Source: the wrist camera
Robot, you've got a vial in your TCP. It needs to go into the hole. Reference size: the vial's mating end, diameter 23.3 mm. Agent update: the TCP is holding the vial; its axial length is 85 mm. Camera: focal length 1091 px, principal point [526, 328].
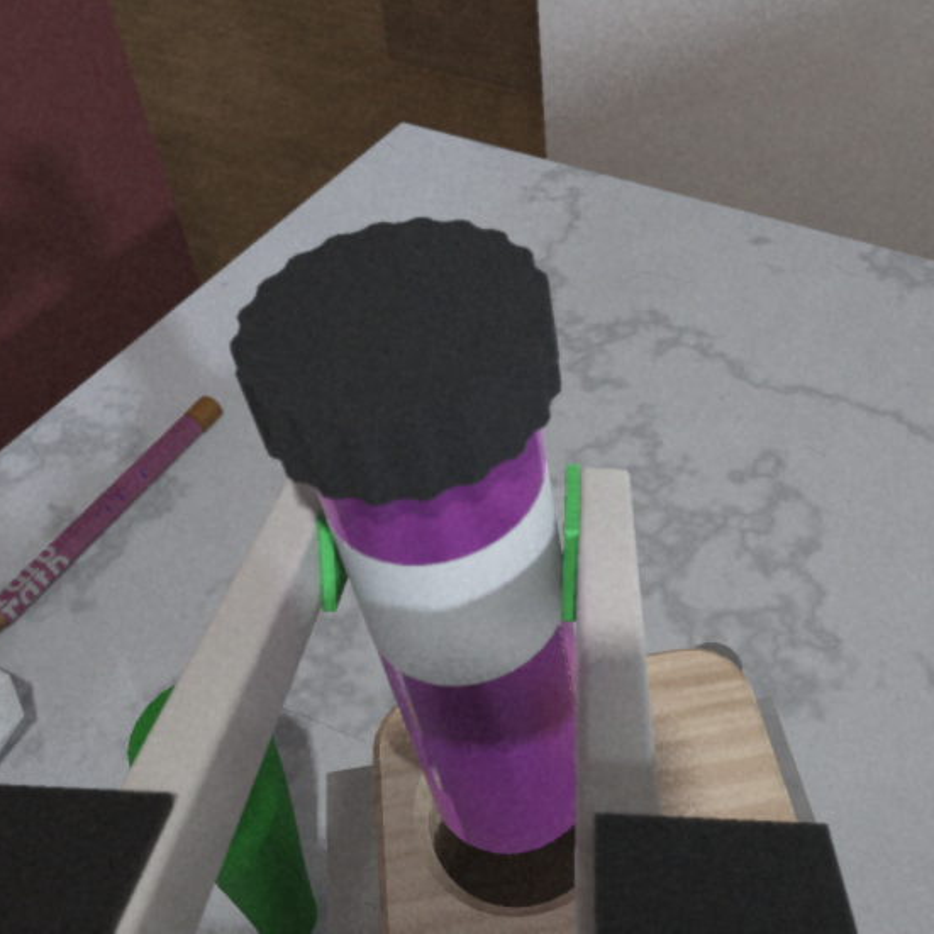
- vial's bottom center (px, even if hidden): [513, 772]
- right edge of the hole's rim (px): [608, 790]
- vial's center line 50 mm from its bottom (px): [454, 549]
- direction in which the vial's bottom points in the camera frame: [0.12, 0.75, 0.65]

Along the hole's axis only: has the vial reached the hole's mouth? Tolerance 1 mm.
no
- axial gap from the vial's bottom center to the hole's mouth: 9.5 mm
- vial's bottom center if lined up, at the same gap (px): [513, 773]
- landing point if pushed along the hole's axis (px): [518, 804]
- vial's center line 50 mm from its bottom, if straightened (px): [483, 550]

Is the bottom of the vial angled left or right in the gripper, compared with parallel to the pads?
right

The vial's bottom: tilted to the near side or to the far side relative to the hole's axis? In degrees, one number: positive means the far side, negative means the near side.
-1

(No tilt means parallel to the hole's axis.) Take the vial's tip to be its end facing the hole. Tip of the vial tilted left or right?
Right

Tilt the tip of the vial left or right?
Left
